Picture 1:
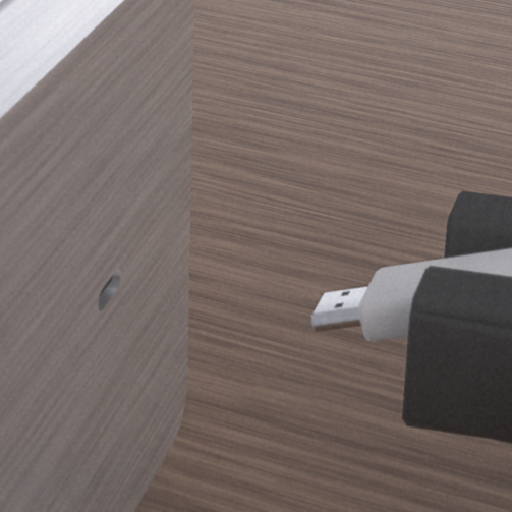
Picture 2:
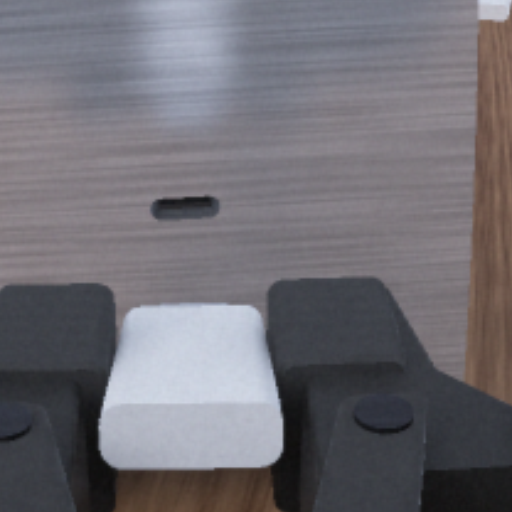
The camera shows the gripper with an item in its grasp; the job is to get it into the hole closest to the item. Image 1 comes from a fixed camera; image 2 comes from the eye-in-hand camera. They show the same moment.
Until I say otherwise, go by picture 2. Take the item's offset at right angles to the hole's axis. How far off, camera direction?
0.6 mm too close to the camera.
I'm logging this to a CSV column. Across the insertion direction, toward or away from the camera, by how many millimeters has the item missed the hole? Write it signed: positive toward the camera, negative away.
0.6
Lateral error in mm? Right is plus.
0.7 mm
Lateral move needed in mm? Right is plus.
-0.7 mm
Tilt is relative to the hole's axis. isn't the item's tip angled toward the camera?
no
